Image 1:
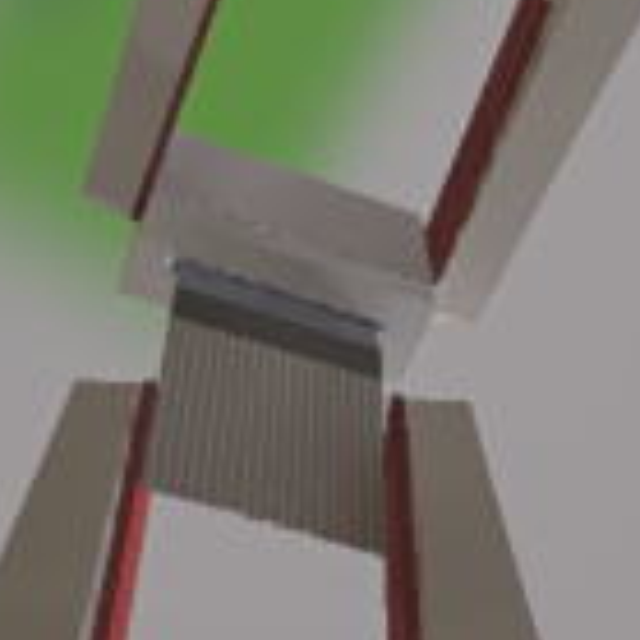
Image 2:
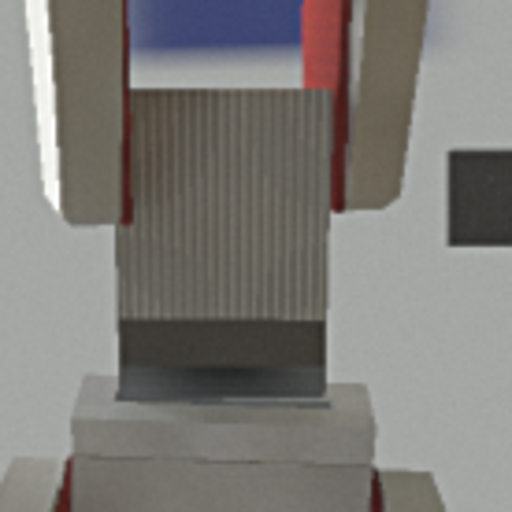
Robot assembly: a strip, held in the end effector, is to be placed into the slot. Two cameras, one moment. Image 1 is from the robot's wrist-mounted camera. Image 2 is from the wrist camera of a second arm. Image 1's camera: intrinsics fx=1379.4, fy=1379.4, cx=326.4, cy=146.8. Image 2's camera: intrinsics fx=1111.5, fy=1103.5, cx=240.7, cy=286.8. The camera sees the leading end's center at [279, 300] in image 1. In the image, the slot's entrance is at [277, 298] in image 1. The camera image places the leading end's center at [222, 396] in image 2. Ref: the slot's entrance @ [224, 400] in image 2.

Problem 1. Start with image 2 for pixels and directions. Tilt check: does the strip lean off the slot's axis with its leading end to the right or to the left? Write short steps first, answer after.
Leading end at [222, 396]
30 mm back along its center line: [221, 153]
If it were straight, that would be at [231, 160]
The difference has a component of 9.5 px to the left
At about 8.81 px/mm, that's 9.5 / 8.81 = 1.1 mm
Its back end leans asin(1.1 / 30) = 2° that way, so its leading end points to the right
Final answer: right
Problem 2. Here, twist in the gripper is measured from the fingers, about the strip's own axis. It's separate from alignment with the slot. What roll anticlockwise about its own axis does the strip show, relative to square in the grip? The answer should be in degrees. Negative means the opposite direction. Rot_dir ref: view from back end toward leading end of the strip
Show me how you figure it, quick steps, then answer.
Across its leading end, its midline runs from [122, 396] to [322, 396]
Square in the fingers, that would run from [124, 407] to [316, 386]
So it's rolled about 17° clockwise
Final answer: -17
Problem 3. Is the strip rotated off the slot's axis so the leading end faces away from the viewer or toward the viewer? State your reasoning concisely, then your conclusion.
If it were straight, the strip would be seen about 62° from end-on
It's seen about 69° from end-on
Its back end leans 69 - 62 = 7° away from the viewer, so its leading end points toward the viewer
Final answer: toward
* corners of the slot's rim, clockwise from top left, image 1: [174, 255], [384, 326], [377, 340], [168, 270]
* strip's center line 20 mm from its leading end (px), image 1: [274, 406]
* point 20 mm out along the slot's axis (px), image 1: [271, 385]
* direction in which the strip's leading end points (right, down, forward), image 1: [0.00, -0.46, 0.89]
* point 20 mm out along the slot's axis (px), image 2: [230, 248]
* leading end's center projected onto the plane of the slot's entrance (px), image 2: [222, 400]
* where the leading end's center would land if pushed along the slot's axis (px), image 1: [279, 298]
